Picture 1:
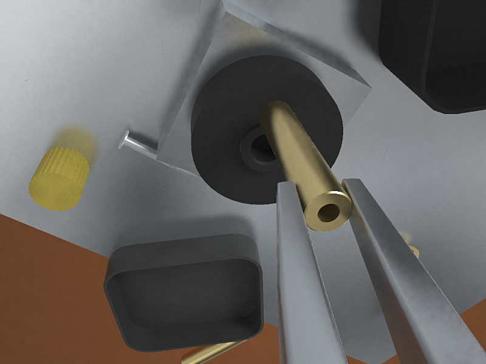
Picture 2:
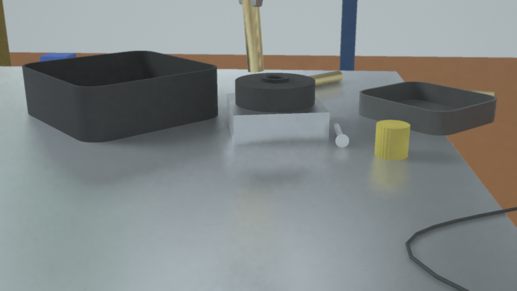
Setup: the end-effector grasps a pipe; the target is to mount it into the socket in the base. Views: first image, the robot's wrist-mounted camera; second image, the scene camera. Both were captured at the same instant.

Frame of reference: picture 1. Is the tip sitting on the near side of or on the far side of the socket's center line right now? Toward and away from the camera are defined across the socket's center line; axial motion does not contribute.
Near side
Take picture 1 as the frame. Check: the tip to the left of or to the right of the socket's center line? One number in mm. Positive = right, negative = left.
9
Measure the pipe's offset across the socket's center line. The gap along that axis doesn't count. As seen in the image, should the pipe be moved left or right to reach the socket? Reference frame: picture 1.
Left
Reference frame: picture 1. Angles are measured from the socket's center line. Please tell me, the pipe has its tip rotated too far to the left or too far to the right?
Too far to the left.
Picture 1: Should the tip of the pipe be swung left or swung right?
It should be swung right.
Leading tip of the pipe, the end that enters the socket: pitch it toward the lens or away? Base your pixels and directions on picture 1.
Toward the lens
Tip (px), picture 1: x=275, y=116
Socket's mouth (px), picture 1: x=267, y=149
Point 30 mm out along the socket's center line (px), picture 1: x=278, y=182
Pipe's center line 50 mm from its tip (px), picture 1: x=304, y=169
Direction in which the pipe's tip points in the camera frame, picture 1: [-0.15, -0.54, 0.83]
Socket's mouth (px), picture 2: x=275, y=76
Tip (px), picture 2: x=255, y=70
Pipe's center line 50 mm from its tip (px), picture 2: x=252, y=19
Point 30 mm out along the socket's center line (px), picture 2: x=275, y=47
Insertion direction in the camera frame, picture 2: [0.00, 0.95, 0.31]
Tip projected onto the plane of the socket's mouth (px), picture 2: x=256, y=79
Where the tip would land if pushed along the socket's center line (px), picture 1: x=272, y=108
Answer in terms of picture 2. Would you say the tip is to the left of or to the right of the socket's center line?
Left
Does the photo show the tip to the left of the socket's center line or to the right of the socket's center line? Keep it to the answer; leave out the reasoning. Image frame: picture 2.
Left
